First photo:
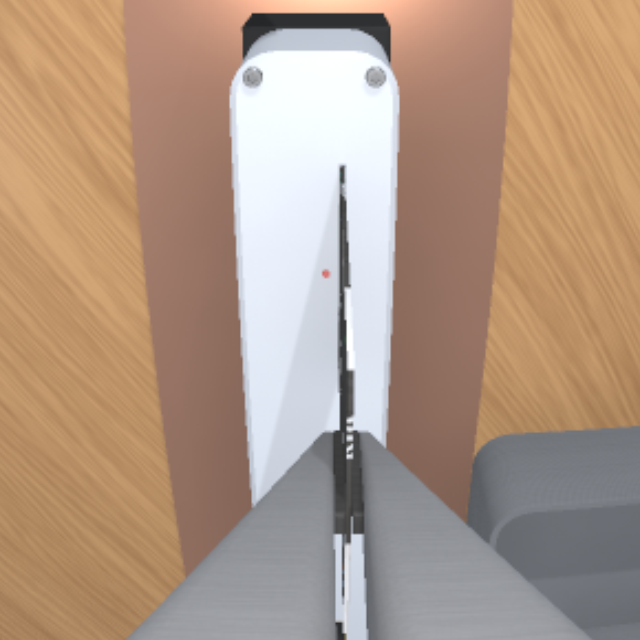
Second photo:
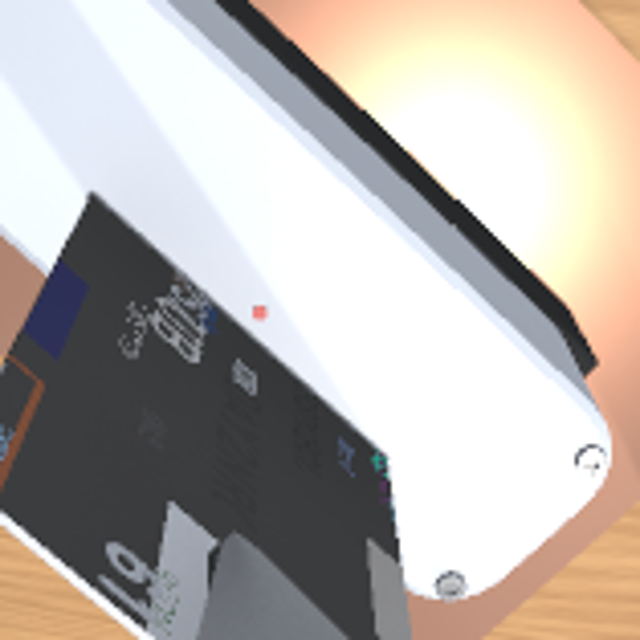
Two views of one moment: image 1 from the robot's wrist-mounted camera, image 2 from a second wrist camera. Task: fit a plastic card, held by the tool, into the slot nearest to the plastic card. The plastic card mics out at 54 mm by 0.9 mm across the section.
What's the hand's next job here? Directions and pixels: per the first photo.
It's lined up and straight, so slide it straight in.
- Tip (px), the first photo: (341, 273)
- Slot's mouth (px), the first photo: (341, 273)
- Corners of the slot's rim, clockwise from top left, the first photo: (339, 169), (344, 169), (343, 365), (338, 365)
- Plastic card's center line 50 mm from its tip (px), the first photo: (344, 389)
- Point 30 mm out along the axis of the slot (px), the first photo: (343, 335)
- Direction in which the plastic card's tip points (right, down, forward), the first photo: [0.00, -0.41, 0.91]
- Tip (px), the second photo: (241, 332)
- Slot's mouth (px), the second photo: (240, 331)
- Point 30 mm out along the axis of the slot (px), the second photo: (232, 418)
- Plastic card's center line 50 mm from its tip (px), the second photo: (226, 495)
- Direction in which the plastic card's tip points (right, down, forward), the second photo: [0.07, -0.27, 0.96]
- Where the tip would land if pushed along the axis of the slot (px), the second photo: (241, 332)
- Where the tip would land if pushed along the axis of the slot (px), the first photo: (341, 272)
